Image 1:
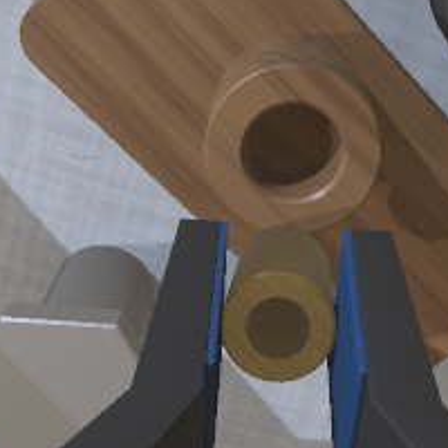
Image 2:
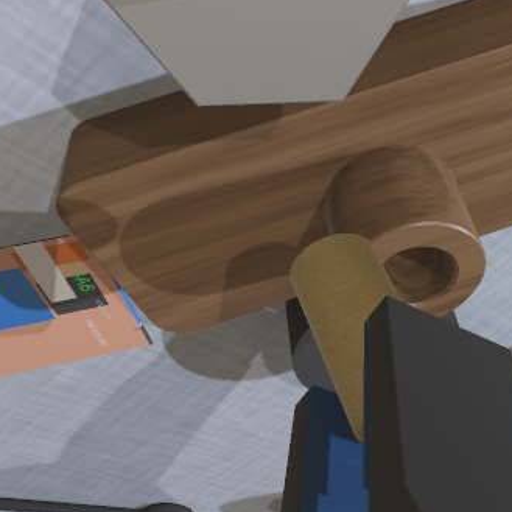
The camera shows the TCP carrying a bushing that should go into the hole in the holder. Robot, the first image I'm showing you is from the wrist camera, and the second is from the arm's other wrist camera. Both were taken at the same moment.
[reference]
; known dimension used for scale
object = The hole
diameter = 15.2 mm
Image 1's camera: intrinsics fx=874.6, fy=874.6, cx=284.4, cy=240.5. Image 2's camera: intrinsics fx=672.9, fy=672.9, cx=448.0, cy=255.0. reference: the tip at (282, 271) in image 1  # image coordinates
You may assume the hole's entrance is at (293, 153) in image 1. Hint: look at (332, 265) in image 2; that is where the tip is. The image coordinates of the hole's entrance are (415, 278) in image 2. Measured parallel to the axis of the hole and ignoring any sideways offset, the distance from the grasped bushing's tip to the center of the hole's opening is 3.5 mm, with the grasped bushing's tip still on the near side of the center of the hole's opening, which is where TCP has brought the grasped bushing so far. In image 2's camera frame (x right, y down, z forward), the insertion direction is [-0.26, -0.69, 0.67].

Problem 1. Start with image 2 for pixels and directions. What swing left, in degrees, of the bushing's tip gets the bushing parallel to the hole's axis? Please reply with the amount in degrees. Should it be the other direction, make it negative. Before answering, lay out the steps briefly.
Tip at (332, 265)
10 mm back along its center line: (354, 310)
If it were straight, that would be at (341, 310)
The difference has a component of 11.5 px right
At about 6.45 px/mm, that's 11.5 / 6.45 = 1.8 mm
Its tail end leans asin(1.8 / 10) = 10° that way, so its tip points left
=> -10
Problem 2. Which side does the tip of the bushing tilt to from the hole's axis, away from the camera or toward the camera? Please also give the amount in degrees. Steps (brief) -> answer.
If it were straight, the bushing would be seen about 46° from end-on
It's seen about 51° from end-on
Its tail end leans 51 - 46 = 5° away from the camera, so its tip points toward the camera
=> Toward, 5°
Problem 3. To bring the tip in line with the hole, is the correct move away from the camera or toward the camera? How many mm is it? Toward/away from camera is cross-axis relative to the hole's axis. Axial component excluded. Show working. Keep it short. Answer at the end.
Image 2: tip at (332, 265), hole at (415, 278)
Image 1: tip at (282, 271), hole at (293, 153)
Let g be the gap along the axis, d the offset away from image 2's camera, and s the offset to the right in image 2
s ≈ -13.4 mm
In image 2 it looks -6.3 mm out along the axis: 0.75 g + 0.66 d + 0.05 s = -6.3
In image 1 it looks -3.4 mm across the axis (right is positive): 0.84 d - 0.54 s = -3.4
Solving: g = 3.6 mm, d = -12.7 mm
=> Away, 12.7 mm
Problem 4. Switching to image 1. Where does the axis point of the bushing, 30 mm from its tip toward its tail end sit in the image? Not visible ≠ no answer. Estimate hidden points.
(278, 327)
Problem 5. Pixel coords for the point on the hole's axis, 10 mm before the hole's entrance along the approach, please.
(295, 174)
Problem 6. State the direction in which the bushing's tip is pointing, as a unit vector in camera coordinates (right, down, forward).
[0.02, -0.20, 0.98]
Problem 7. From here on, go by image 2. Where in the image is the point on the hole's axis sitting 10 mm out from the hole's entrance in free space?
(428, 319)
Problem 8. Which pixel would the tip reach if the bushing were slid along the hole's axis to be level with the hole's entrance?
(330, 250)
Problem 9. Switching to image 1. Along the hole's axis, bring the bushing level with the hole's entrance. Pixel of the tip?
(282, 262)
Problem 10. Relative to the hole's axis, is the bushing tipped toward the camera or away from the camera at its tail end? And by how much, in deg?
Toward, 12°
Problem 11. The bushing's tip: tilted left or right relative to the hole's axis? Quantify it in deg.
Right, 1°
